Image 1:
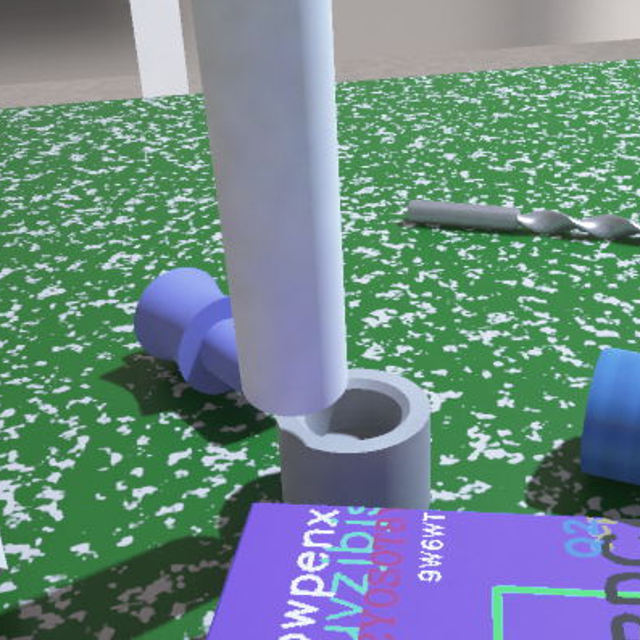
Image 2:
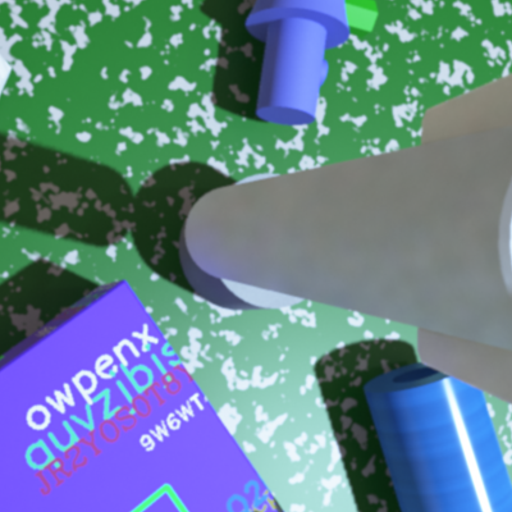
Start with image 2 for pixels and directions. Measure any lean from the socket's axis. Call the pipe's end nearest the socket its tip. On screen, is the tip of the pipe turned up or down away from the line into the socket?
up
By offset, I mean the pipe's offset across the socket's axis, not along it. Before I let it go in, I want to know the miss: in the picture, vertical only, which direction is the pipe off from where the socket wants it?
Up
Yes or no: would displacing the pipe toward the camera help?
No
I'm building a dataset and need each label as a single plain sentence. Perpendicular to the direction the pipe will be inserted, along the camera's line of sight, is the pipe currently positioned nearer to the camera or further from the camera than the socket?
It is positioned nearer to the camera.
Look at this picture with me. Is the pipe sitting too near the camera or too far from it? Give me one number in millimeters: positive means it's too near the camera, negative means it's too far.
+16.6 mm
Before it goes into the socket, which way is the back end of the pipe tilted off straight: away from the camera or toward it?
The back end is tilted 8° toward the camera.
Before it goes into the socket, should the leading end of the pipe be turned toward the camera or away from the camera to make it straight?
toward
